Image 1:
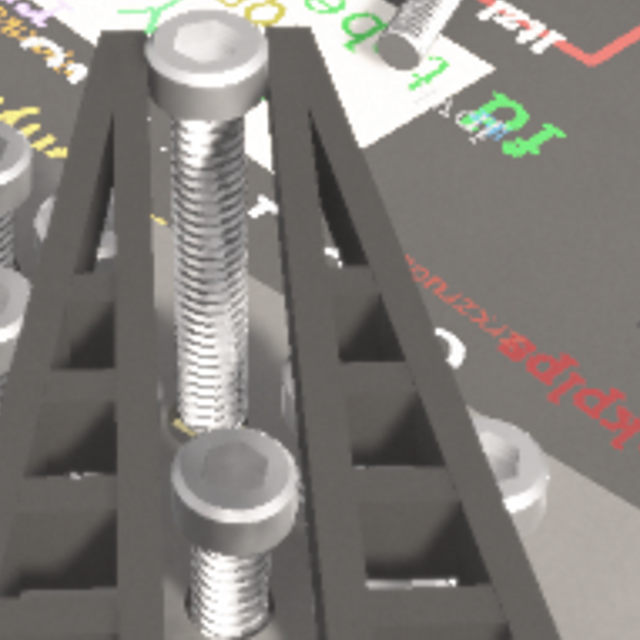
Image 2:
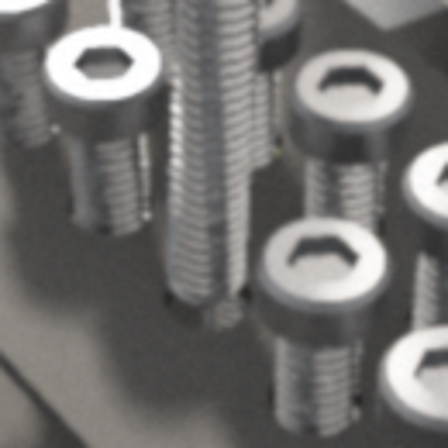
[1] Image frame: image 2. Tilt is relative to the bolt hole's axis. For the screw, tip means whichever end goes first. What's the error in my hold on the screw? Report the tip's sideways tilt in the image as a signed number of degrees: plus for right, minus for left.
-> -2.2°

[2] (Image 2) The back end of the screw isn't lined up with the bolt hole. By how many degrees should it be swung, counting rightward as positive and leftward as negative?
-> -2.2°
